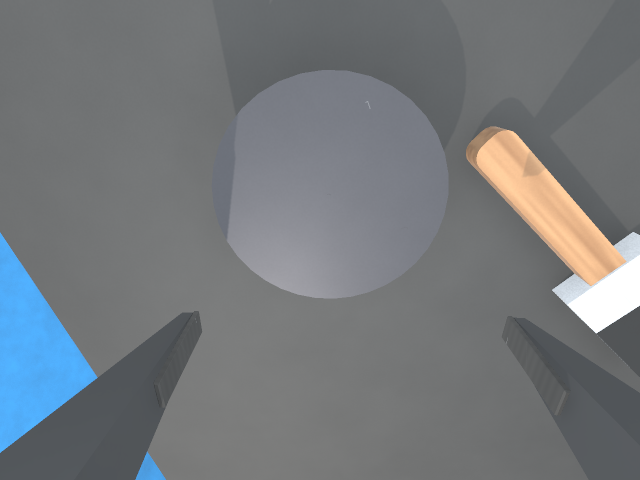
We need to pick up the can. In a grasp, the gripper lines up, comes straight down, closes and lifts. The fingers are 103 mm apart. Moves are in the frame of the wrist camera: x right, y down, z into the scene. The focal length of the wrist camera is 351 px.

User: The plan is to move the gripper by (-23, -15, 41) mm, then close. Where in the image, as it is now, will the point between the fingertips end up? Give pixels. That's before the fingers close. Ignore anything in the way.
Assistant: (293, 269)

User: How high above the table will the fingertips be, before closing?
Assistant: 16 mm

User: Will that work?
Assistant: No.

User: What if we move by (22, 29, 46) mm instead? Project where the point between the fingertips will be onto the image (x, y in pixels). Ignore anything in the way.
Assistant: (388, 361)

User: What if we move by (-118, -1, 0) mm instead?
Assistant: (4, 320)
